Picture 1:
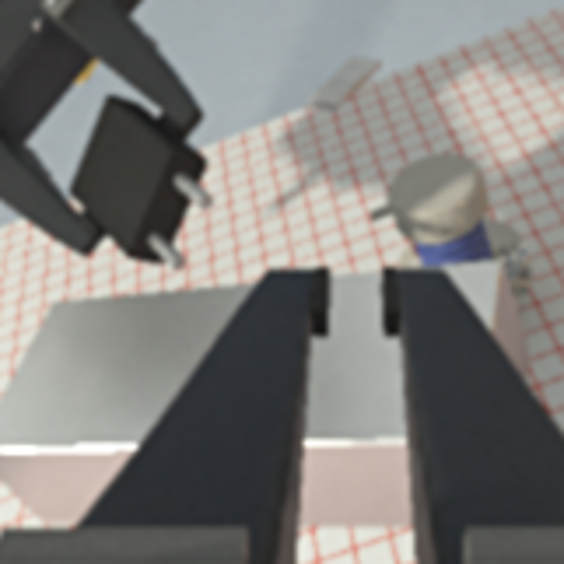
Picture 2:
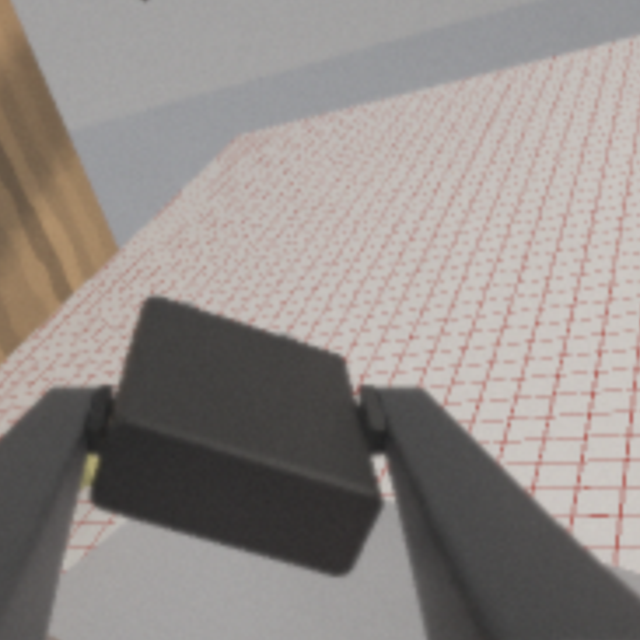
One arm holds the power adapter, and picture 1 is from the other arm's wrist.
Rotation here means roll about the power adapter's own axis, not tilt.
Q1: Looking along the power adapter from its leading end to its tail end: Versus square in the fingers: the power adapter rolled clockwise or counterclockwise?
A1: counterclockwise

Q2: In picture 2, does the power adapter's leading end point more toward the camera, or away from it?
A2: away
